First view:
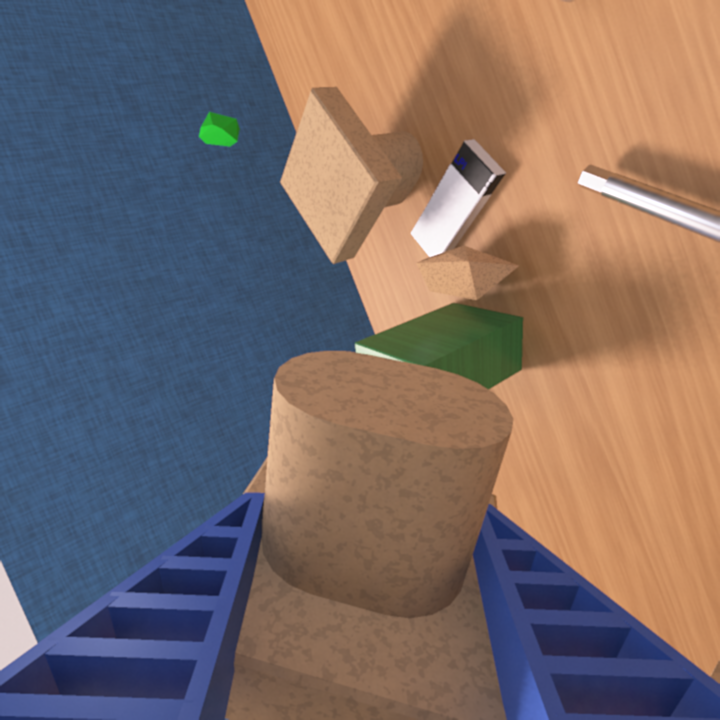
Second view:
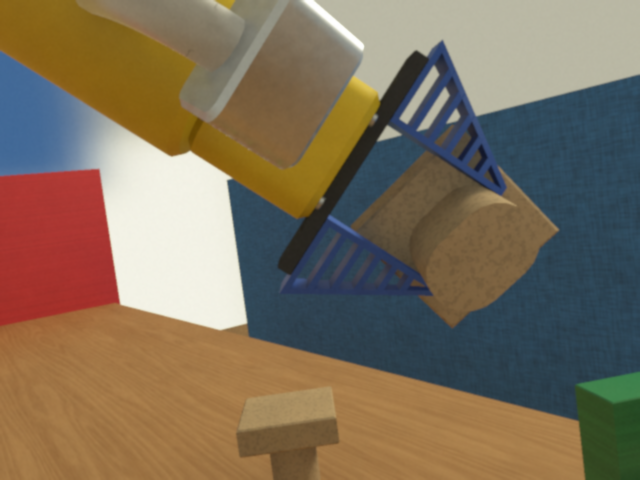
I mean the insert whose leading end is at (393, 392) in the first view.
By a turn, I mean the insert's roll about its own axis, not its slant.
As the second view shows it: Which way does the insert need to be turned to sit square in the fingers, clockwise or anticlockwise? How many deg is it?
Anticlockwise, 11°
